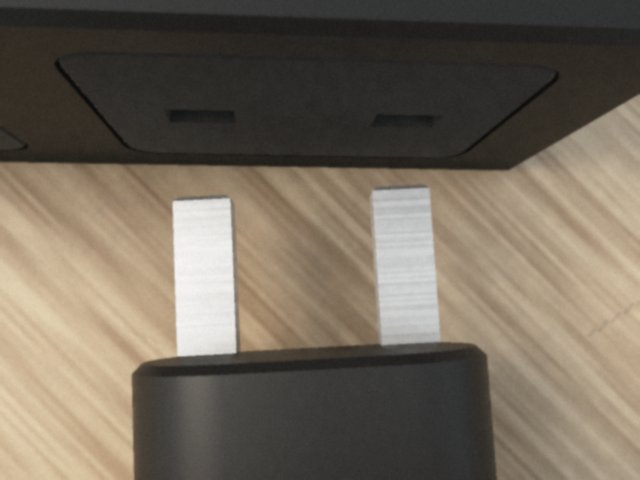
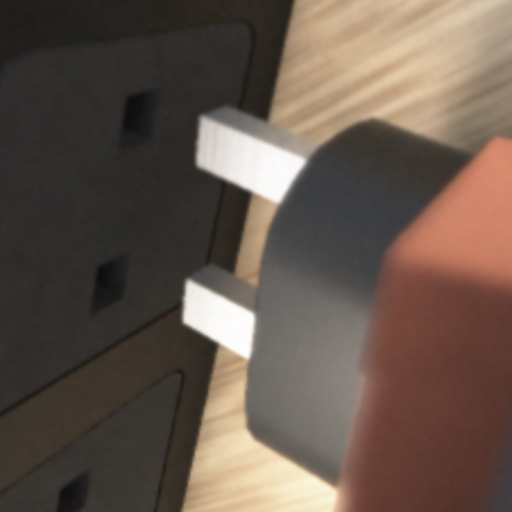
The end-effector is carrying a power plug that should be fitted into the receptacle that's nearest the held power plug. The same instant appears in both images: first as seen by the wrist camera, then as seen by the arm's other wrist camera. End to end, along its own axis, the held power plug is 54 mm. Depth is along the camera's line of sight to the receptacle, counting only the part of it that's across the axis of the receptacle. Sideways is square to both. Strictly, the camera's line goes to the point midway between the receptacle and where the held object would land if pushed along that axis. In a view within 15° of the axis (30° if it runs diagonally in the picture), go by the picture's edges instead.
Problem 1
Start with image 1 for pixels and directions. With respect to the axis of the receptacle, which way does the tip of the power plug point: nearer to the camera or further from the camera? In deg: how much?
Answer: 0 deg
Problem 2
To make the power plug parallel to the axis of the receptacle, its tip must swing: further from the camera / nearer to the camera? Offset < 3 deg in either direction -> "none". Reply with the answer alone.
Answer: none
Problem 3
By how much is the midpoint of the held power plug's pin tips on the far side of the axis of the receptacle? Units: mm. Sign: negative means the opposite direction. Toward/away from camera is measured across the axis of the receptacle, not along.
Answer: +5
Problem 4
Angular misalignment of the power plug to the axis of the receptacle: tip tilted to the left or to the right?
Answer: left
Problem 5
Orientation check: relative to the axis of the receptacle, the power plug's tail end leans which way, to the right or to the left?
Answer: right
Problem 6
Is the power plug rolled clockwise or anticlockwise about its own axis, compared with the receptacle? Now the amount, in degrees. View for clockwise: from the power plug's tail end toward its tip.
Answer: 4 deg anticlockwise
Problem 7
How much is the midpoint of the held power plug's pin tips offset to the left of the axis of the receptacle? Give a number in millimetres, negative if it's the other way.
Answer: 0
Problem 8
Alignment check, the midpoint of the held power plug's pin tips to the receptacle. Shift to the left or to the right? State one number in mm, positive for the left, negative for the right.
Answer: 0
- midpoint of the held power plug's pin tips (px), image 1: [301, 193]
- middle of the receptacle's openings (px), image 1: [304, 119]
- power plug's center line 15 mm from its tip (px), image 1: [308, 326]
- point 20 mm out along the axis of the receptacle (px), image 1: [304, 306]
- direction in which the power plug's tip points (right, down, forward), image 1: [-0.05, -0.99, 0.11]
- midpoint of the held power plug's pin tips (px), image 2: [201, 215]
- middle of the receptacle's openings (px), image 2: [124, 203]
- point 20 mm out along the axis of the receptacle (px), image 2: [256, 278]
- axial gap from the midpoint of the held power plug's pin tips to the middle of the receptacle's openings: 7 mm
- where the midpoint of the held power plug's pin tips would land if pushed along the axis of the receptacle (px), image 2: [157, 191]
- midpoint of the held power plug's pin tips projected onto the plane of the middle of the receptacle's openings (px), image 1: [301, 131]
